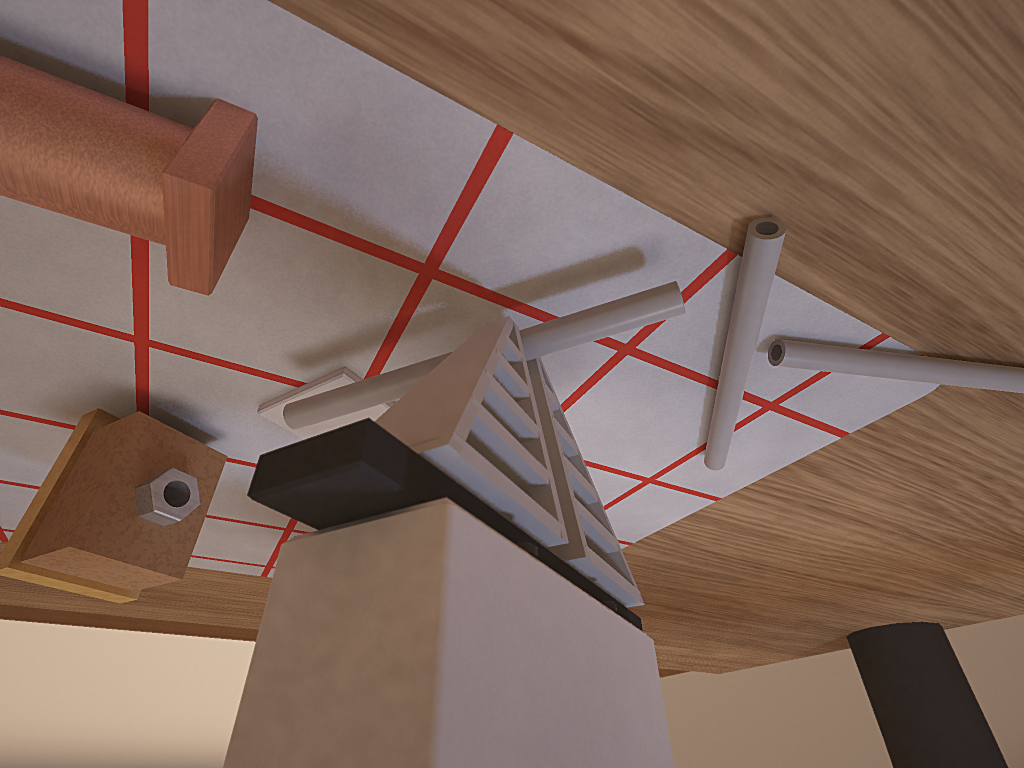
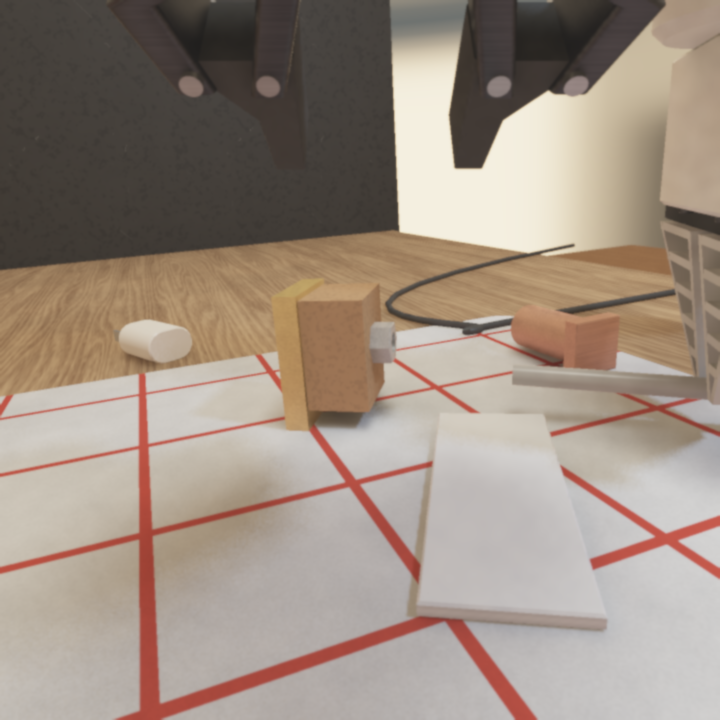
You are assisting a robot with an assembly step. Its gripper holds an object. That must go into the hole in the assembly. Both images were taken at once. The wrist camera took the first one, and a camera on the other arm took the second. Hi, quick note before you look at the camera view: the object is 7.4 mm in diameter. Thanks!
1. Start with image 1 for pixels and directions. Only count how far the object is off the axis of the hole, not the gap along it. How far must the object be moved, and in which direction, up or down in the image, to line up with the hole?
10 mm down

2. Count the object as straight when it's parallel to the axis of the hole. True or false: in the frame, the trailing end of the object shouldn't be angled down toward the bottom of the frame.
True

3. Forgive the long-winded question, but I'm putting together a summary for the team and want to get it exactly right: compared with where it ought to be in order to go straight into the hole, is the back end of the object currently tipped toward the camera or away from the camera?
Away

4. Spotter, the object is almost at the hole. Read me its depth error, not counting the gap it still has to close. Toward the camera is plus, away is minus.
-8 mm

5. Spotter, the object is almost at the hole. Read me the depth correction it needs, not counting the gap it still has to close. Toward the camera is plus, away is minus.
+8 mm

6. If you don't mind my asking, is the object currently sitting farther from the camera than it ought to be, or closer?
farther
